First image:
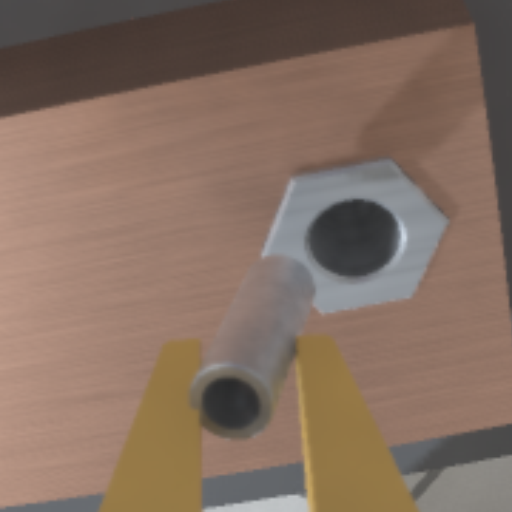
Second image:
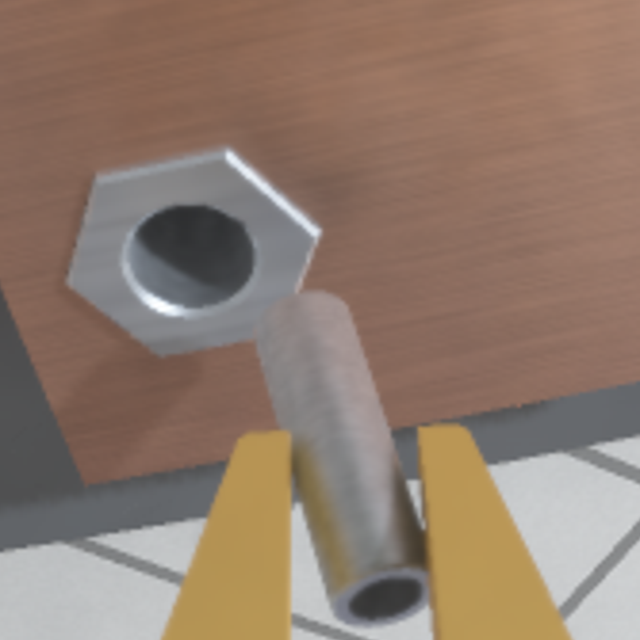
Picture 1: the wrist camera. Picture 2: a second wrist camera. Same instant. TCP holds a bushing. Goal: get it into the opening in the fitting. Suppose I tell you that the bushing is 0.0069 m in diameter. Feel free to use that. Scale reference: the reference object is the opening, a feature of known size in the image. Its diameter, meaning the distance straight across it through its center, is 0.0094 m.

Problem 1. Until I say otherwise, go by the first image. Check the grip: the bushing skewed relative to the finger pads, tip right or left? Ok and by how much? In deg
Right, 12.1°
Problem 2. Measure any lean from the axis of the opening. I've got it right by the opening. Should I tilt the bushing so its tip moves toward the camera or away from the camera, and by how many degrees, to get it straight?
Tip toward the camera, 12.6°
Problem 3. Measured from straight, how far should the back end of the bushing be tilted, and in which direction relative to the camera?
12.6°, away from the camera
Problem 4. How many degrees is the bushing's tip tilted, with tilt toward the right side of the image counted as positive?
10.1°
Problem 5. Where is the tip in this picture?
(279, 288)
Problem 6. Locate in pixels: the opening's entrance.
(355, 241)
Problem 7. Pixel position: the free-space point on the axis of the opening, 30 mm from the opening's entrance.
(386, 441)
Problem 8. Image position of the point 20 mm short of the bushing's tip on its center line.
(238, 385)
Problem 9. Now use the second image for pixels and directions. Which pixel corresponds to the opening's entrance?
(191, 261)
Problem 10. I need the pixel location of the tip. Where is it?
(301, 325)
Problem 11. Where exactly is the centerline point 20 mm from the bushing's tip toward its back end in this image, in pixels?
(374, 559)
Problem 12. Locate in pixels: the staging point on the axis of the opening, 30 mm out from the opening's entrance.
(174, 552)
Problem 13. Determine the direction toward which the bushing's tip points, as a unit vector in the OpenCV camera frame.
[-0.25, -0.70, 0.67]
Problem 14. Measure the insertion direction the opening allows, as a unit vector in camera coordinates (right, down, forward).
[-0.06, -0.57, 0.82]
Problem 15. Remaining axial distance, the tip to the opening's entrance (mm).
8 mm
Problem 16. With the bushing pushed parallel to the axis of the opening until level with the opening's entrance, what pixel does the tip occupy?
(299, 259)
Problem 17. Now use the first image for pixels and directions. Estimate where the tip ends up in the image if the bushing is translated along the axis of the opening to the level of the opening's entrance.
(276, 242)
